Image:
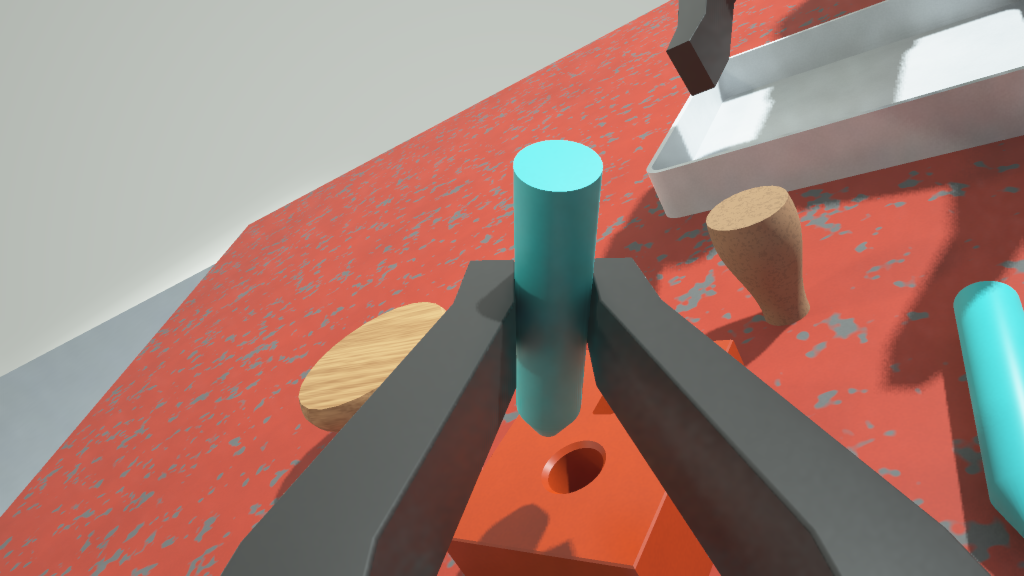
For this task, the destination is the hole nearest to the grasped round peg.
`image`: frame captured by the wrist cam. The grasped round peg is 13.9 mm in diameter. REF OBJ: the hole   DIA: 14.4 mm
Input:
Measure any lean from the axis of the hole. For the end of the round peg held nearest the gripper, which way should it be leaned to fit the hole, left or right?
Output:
left

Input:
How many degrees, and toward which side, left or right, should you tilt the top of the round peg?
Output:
19 degrees, left
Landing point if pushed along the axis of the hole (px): (579, 478)
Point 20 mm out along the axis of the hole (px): (535, 403)
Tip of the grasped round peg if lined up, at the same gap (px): (542, 414)
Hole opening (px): (573, 466)
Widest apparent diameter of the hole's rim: 61 px
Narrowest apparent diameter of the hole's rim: 38 px
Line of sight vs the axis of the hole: 53°
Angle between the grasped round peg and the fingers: 71°
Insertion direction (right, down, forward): [0.45, 0.81, 0.38]

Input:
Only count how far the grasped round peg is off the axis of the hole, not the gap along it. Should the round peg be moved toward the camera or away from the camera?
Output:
away from the camera

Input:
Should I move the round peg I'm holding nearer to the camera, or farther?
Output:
I should move it farther.

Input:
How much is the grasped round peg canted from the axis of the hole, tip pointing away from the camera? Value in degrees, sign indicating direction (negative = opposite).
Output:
26
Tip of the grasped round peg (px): (547, 425)
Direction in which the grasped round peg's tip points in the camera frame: [0.01, 0.72, 0.69]
